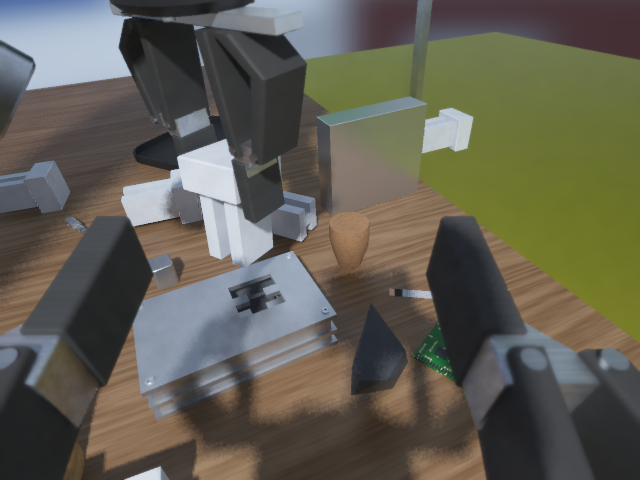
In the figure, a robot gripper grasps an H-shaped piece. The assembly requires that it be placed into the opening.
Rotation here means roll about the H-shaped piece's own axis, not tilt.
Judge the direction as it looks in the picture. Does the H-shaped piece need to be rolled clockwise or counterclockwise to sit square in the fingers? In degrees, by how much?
clockwise, 10 degrees

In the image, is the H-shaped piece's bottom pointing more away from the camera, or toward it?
away
